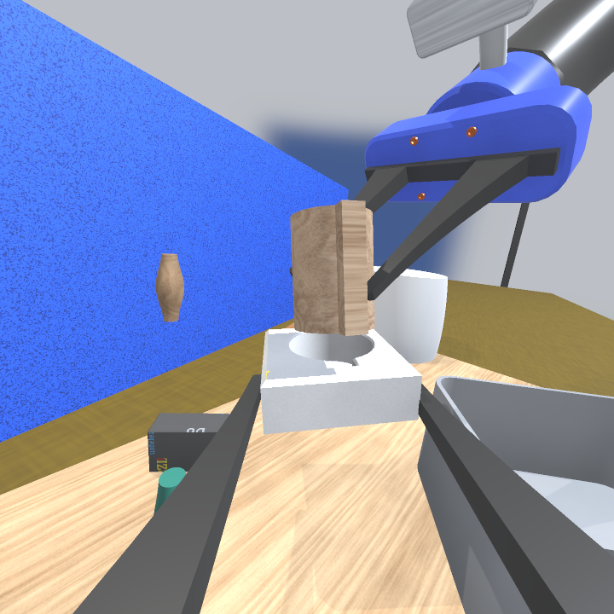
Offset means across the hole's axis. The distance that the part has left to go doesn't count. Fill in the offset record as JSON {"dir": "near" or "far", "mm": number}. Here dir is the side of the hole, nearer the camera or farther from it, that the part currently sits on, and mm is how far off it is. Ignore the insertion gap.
{"dir": "far", "mm": 4}

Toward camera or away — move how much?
4 mm toward the camera.

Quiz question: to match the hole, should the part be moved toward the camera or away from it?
Toward it

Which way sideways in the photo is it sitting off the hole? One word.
right

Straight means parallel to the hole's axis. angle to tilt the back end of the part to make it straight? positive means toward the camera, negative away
+11°

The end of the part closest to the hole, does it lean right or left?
It leans right.
